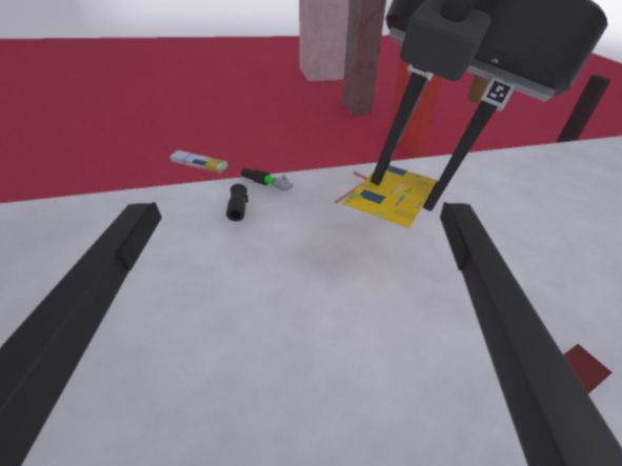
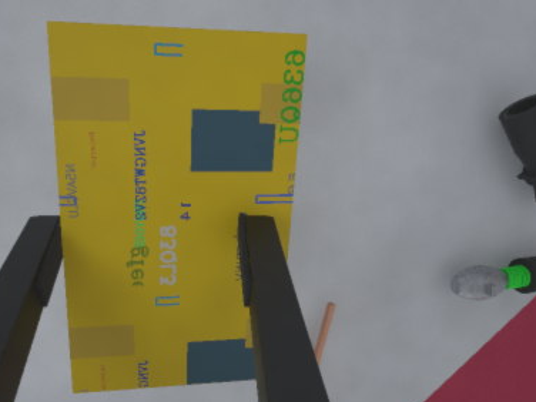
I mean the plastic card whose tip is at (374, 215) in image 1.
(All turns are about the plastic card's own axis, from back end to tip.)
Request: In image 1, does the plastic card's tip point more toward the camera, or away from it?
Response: toward

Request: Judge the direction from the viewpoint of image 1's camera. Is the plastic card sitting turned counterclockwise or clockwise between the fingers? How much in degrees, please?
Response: counterclockwise, 9°

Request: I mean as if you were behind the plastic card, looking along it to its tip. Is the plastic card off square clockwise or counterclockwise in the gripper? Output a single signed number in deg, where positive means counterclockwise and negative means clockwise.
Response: -9

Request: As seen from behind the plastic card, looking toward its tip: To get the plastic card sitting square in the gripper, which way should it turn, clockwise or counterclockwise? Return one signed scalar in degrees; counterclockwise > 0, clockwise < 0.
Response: +9
